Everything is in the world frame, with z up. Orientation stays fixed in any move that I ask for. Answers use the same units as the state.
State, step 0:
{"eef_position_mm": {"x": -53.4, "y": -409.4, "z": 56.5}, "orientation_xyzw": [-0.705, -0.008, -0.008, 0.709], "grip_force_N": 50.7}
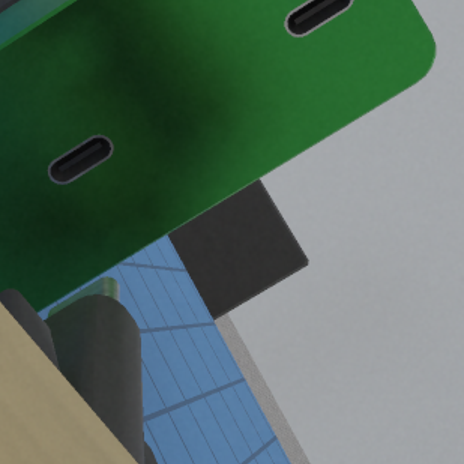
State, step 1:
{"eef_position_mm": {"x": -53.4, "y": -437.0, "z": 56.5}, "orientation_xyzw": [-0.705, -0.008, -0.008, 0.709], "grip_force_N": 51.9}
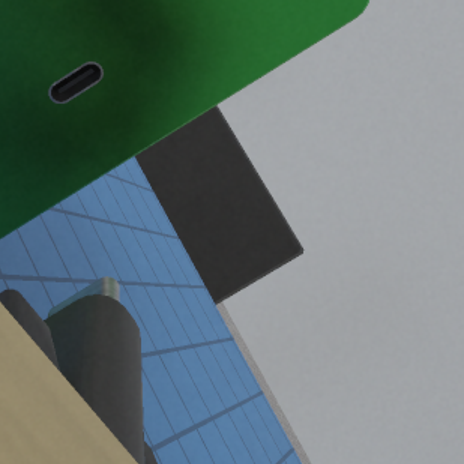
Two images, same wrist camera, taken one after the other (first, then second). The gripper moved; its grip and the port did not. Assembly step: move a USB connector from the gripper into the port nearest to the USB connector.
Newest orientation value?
[-0.705, -0.008, -0.008, 0.709]
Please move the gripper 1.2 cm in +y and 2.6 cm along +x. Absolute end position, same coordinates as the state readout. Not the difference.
{"x": -27.4, "y": -425.0, "z": 56.5}
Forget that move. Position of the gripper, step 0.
{"x": -53.4, "y": -409.4, "z": 56.5}
